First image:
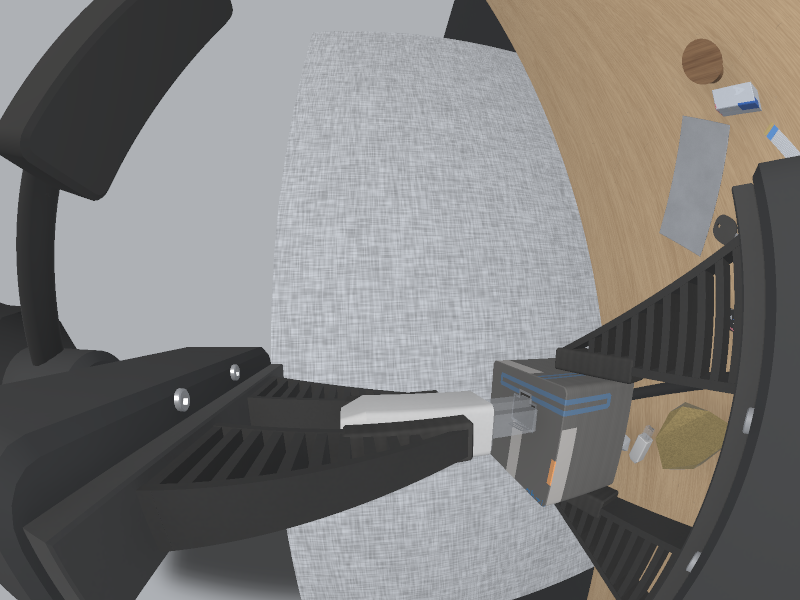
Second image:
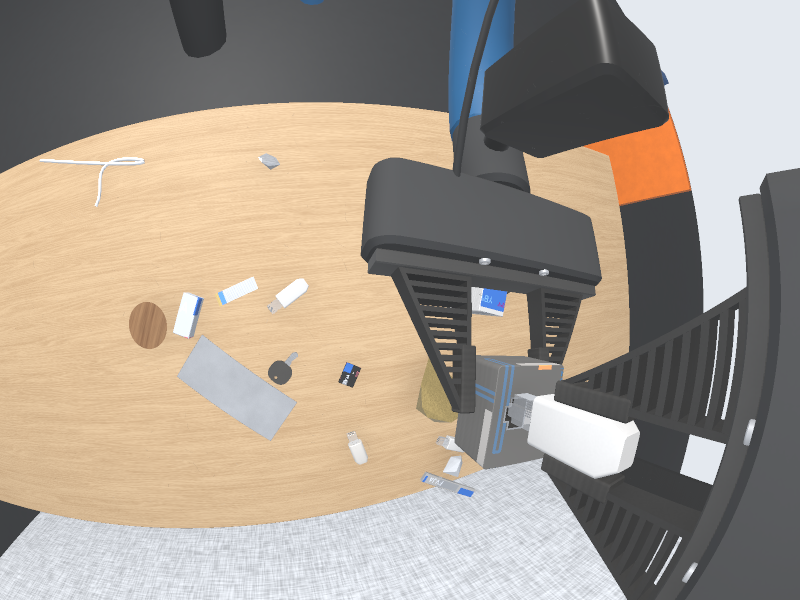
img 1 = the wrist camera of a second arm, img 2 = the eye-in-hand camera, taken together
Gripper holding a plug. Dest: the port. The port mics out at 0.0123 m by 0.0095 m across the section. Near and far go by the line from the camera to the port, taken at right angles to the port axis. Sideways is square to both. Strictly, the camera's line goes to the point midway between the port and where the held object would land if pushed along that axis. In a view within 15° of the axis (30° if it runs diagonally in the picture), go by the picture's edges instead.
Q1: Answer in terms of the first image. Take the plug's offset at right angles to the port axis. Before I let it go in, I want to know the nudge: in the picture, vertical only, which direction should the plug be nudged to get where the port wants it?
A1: Up

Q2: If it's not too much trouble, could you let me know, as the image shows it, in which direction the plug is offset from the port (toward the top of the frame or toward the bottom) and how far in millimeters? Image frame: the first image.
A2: Toward the bottom of the frame, 0.9 mm

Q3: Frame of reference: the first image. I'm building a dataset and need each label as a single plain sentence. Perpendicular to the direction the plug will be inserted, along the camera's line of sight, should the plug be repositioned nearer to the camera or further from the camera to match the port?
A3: It should be repositioned further from the camera.

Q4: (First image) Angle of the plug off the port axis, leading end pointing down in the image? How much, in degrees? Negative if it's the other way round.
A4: -1.3

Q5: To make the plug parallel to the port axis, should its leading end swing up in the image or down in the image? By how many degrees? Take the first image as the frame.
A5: Down, 1.3°
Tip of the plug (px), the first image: (526, 414)
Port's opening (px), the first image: (523, 412)
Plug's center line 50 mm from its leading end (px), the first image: (351, 428)
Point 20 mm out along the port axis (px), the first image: (461, 418)
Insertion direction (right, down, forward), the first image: [0.99, 0.04, 0.15]
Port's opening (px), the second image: (517, 413)
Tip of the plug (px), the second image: (518, 407)
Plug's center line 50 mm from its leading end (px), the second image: (622, 449)
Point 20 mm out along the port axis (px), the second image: (550, 429)
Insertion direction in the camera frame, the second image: [-0.28, 0.00, 0.96]
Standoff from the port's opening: 0.3 mm
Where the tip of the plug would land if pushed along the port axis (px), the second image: (518, 407)
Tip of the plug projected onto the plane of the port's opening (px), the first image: (527, 414)
